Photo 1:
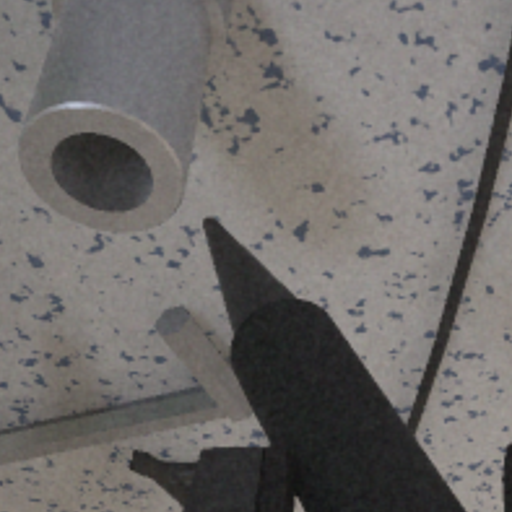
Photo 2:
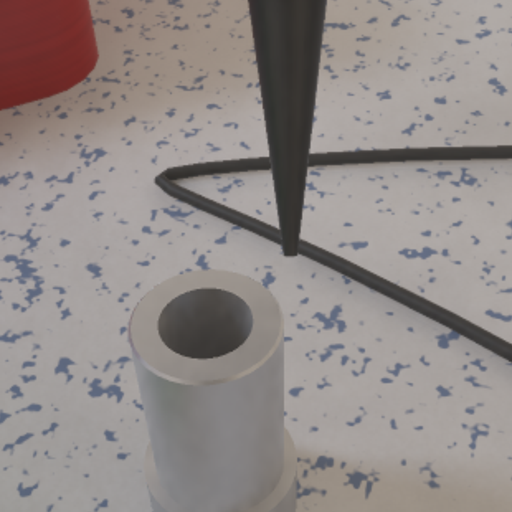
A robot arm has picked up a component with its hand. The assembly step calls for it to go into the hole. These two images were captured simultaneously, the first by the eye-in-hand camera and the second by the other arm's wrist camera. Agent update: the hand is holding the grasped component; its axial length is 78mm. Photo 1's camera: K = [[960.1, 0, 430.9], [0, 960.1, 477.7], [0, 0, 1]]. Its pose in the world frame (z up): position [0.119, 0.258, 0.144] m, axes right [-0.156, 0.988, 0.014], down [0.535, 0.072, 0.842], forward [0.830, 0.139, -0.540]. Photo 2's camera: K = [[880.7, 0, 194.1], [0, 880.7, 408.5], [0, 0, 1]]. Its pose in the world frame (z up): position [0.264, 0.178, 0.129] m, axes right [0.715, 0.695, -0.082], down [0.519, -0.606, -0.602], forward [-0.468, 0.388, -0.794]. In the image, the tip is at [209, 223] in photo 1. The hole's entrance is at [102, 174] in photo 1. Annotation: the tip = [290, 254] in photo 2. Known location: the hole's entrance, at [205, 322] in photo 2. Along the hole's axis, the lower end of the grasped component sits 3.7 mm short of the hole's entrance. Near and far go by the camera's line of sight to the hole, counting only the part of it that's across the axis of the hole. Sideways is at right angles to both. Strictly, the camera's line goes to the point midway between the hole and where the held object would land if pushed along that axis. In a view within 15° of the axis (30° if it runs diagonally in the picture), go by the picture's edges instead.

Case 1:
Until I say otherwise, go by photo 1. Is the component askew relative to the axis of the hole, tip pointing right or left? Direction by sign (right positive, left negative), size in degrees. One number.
-15.7
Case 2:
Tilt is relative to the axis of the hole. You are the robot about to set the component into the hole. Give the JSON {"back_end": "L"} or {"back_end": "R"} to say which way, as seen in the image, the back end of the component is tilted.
{"back_end": "R"}
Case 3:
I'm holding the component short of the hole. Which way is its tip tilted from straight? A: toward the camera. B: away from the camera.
B
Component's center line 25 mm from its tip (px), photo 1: [265, 316]
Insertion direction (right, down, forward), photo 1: [-0.01, -0.84, 0.54]
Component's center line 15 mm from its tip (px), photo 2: [289, 136]
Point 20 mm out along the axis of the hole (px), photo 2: [192, 201]
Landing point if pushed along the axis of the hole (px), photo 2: [290, 275]
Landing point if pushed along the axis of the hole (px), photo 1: [212, 203]
